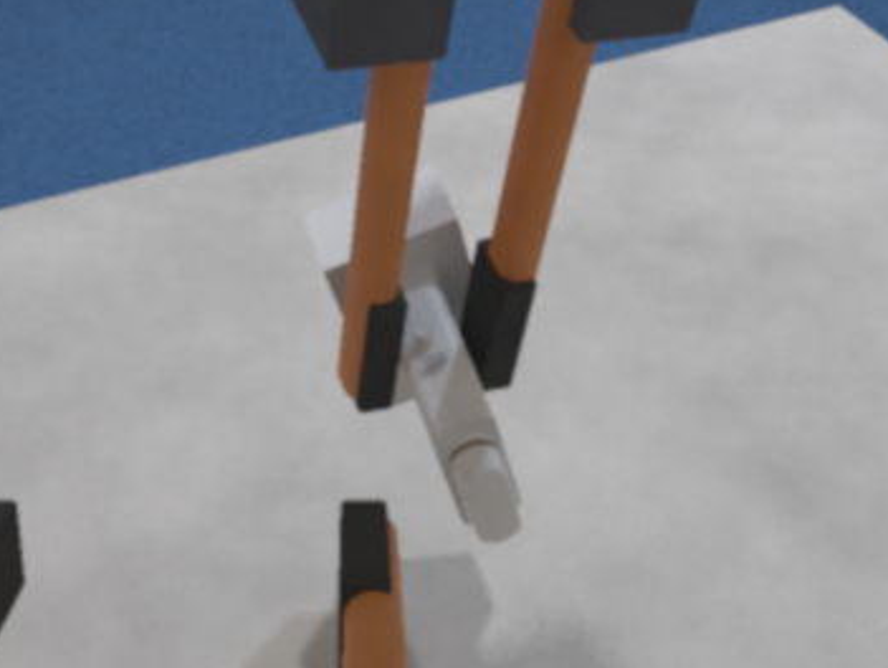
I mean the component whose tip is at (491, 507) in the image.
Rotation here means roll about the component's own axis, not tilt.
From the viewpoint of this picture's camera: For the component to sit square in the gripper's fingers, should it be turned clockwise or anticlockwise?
clockwise
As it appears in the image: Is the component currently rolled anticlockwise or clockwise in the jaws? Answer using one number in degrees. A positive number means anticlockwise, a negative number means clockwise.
21.0
